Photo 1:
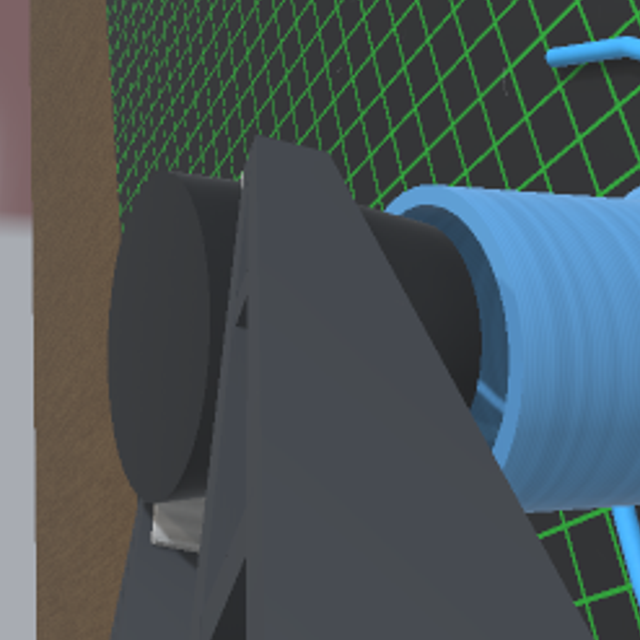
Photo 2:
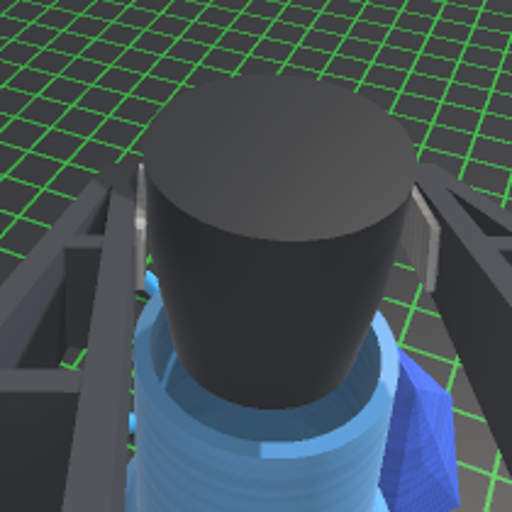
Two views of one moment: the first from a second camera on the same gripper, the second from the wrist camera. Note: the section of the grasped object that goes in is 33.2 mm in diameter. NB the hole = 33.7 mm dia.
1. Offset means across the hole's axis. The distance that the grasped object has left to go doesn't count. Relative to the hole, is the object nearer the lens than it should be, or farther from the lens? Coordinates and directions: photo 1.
Farther
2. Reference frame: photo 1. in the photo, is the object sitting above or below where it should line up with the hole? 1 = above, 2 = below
1
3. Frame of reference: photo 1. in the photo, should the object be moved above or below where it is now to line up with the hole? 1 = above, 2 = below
2
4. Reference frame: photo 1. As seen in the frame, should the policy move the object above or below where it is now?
Below
